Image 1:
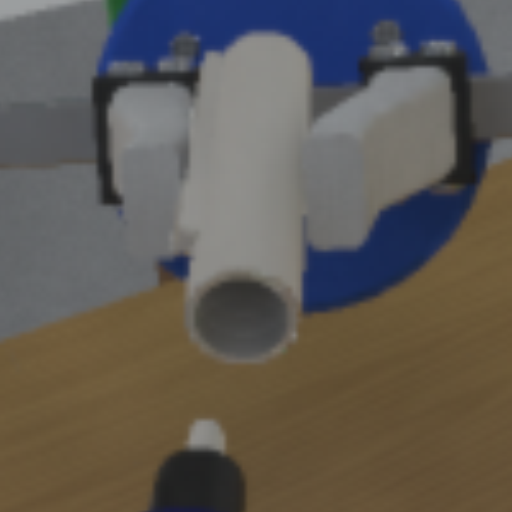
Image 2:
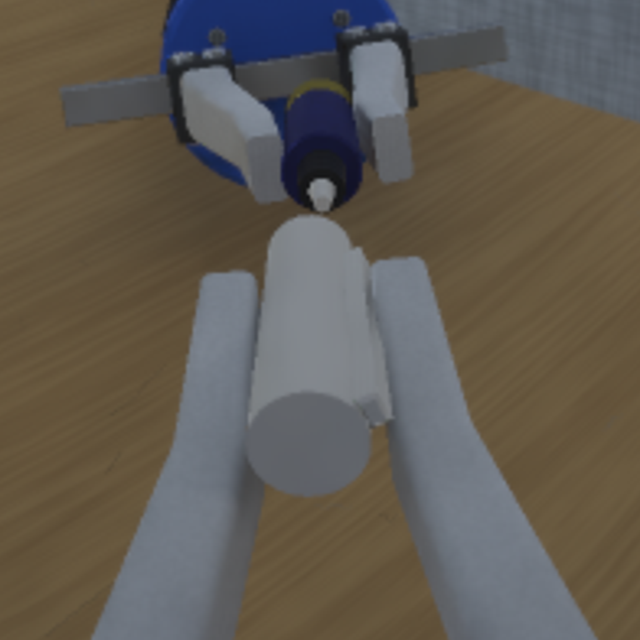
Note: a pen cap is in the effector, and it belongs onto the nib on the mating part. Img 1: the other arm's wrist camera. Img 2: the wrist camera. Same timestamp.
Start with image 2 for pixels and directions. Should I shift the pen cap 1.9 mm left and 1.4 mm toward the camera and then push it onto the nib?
No. That move goes the wrong way. Move the pen cap 1.9 mm right and 1.4 mm toward the camera. Then guide it straight on.
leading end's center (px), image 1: (241, 318)
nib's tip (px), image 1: (206, 430)
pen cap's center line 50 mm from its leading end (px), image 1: (262, 99)
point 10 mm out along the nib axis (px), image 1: (214, 367)
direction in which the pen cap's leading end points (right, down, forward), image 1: [-0.11, 0.40, -0.91]
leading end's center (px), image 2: (310, 253)
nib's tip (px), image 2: (322, 204)
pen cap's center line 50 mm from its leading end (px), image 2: (308, 411)
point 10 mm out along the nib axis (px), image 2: (322, 223)
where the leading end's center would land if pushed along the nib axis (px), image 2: (310, 212)
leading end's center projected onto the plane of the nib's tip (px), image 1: (229, 439)
